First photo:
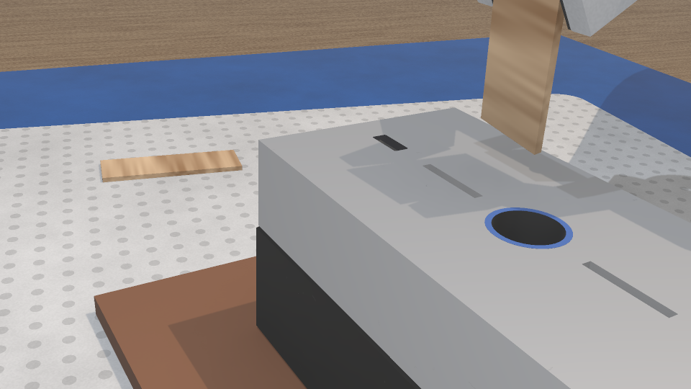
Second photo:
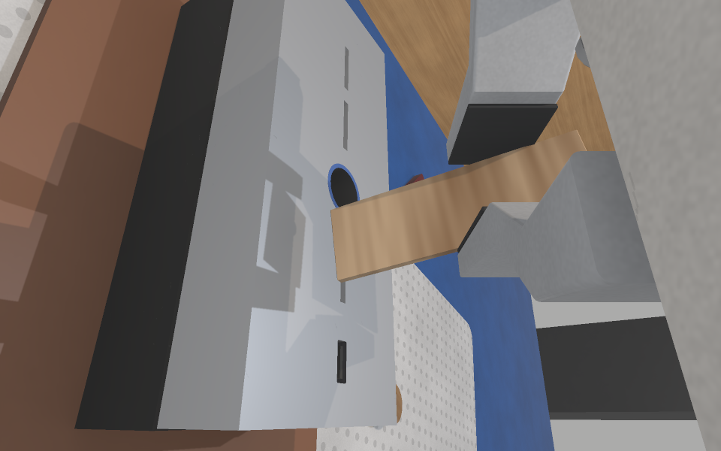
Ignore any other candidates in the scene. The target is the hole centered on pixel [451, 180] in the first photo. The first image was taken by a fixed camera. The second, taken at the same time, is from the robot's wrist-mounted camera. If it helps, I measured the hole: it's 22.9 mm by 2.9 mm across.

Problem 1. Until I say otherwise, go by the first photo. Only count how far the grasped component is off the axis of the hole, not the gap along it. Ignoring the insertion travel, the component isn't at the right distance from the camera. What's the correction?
Bring it closer to the camera.
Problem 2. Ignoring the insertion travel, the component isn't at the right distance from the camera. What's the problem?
It's too far from the camera.
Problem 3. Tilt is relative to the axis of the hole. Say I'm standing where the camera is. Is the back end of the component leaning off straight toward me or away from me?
Toward
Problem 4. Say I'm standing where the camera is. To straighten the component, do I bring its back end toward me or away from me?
Away
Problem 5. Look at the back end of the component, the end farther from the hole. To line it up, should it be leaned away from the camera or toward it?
Away
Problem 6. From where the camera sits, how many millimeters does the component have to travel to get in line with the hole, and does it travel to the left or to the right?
13.9 mm, to the left
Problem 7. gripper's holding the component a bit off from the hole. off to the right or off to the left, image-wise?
to the right
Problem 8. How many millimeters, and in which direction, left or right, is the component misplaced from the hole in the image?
13.9 mm, right
